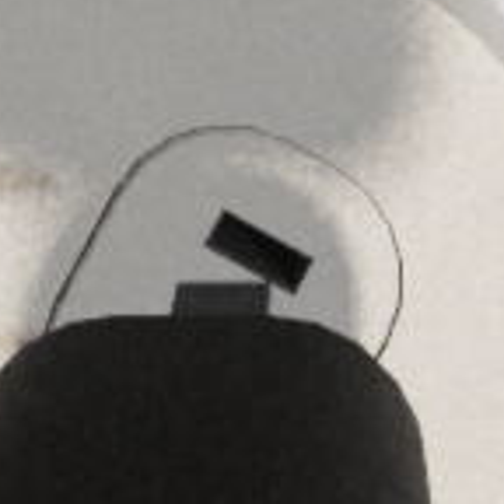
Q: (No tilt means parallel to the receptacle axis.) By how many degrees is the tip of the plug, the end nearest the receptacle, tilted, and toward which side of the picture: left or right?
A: 3° to the left
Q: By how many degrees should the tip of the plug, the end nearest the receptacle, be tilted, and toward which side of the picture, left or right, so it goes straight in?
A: 3° to the right
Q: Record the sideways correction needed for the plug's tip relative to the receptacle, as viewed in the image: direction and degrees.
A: Right, 3°
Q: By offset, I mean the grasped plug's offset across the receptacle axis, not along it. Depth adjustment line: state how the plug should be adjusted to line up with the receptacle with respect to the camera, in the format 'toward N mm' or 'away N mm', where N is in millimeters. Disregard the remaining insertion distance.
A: away 3.5 mm
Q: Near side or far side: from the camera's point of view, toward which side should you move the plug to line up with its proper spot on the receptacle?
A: Far side
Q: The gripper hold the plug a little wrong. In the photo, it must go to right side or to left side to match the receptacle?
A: Left side
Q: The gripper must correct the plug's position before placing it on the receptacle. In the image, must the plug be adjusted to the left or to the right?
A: To the left
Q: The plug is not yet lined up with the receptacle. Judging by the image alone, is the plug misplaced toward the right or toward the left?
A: Toward the right
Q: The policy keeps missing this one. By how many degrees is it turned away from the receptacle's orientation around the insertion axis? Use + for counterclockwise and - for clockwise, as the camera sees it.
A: 28°
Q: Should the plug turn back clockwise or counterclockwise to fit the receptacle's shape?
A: clockwise
